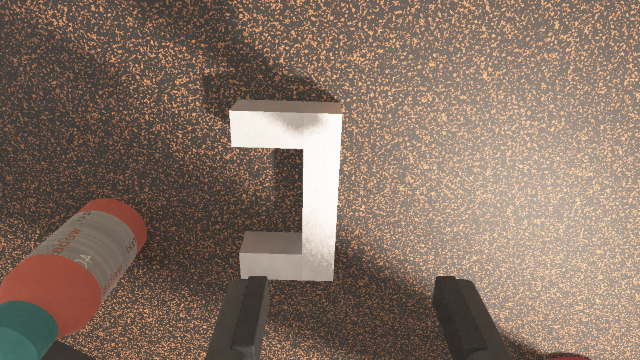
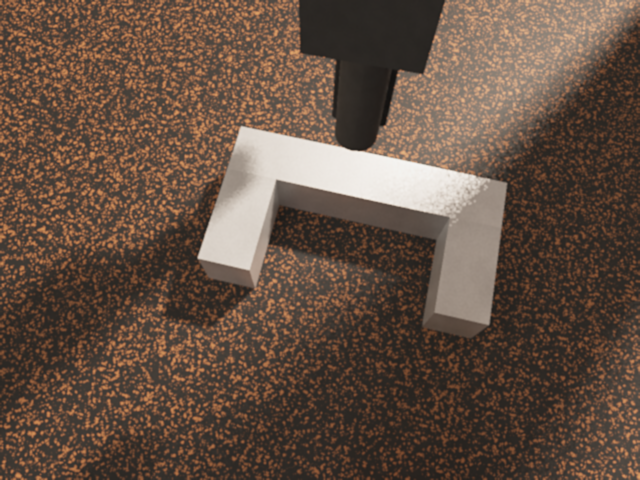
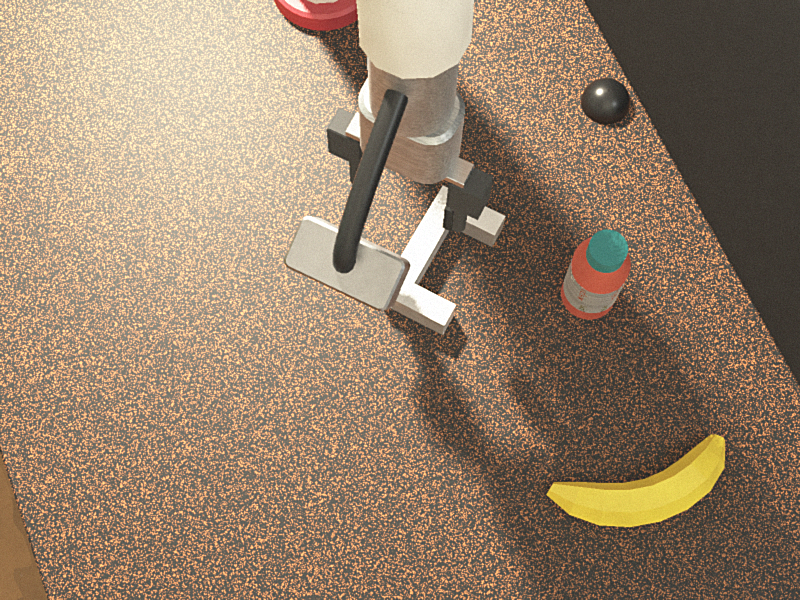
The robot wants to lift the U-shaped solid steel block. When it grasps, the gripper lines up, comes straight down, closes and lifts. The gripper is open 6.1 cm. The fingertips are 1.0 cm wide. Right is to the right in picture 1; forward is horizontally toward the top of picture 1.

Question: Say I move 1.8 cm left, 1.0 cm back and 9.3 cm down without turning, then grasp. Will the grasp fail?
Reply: No.

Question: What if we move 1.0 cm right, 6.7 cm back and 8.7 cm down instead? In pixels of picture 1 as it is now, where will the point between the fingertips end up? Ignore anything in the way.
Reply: [353, 279]

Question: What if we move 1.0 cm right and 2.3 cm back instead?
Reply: [375, 334]

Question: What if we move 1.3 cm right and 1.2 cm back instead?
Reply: [384, 314]

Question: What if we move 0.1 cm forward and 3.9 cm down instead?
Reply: [345, 229]

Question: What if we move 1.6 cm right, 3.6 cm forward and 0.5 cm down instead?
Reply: [399, 196]

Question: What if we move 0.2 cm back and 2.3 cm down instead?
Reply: [347, 256]

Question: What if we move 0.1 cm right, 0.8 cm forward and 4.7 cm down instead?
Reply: [346, 207]
